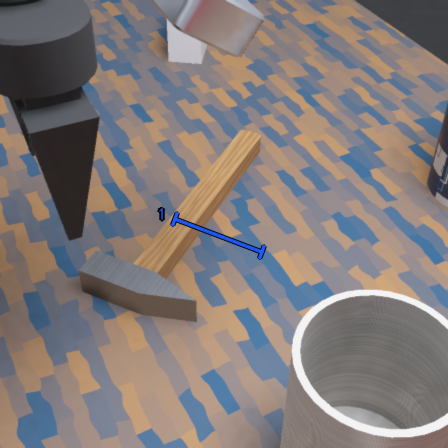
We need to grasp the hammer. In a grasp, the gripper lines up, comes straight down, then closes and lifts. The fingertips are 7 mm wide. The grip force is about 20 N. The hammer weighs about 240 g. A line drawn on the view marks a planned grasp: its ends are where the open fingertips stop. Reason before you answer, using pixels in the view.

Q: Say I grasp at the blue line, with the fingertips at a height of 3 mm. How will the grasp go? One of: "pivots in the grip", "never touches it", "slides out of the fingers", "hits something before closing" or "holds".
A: Open fingertips: (174, 219) and (261, 252)
Way in: clear.
The fingers overlap it by 12 mm from their tips.
Width at the pads: 19 mm
Once gripped, the pads press on it about 10° from head-on.
Weight: about 240 g
Center of mass: (141, 274), 64 mm horizontally from the middle of where it's gripped
That's more twist than the pads can resist.
Answer: pivots in the grip
